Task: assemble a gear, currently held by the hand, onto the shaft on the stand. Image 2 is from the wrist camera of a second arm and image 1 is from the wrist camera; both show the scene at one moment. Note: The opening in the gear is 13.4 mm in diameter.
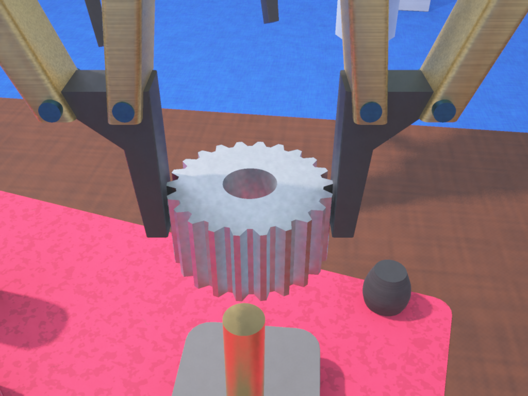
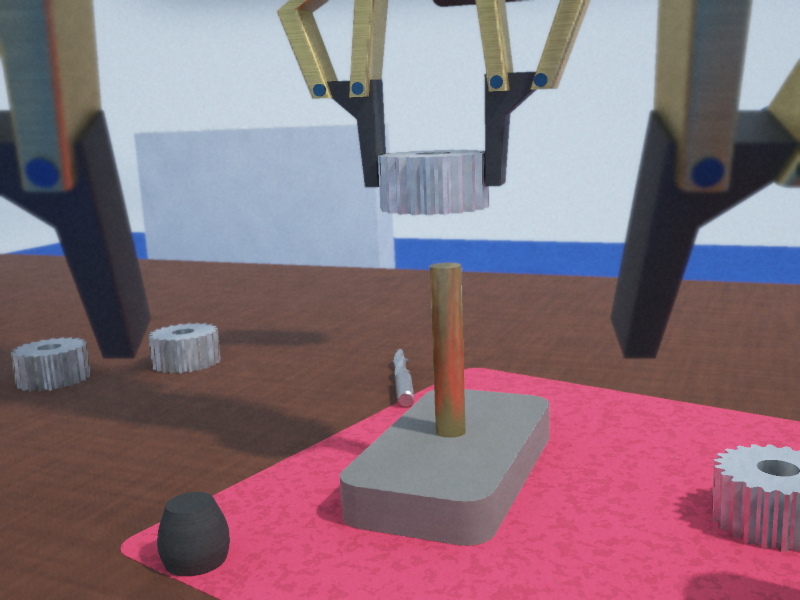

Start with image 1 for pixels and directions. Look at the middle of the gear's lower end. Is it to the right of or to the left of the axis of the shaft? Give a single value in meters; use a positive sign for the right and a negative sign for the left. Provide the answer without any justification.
0.0022
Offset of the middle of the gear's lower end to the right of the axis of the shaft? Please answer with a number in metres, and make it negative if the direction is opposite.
0.0022
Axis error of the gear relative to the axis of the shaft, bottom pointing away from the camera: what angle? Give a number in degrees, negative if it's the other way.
-1
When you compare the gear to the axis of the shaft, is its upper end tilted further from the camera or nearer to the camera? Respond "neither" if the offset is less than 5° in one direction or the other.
neither
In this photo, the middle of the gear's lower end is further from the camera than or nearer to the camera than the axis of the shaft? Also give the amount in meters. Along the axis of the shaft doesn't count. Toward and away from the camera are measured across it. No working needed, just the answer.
Further, 0.0053 m
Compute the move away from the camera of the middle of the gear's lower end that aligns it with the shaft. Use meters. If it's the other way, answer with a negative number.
-0.0053
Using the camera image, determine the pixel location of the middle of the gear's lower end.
(251, 245)
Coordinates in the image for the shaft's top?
(243, 319)
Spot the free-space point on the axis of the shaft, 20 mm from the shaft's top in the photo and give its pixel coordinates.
(242, 267)
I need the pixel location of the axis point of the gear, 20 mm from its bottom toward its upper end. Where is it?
(249, 183)
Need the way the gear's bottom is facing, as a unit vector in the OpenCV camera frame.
[0.00, 0.81, 0.58]
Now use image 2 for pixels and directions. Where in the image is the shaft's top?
(445, 265)
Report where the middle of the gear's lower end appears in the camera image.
(434, 207)
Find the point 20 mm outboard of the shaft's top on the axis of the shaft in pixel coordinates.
(443, 213)
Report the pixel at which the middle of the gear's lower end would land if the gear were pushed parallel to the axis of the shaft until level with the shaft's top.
(436, 268)
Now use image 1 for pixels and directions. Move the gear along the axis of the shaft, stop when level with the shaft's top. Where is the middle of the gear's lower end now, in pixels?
(251, 304)
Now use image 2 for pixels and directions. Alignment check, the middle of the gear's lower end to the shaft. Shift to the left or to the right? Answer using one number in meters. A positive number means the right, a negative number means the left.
0.0033
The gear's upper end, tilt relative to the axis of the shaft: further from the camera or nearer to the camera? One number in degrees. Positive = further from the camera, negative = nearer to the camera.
-1
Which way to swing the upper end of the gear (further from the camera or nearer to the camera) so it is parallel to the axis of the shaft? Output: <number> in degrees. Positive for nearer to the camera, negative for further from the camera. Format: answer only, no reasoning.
-1
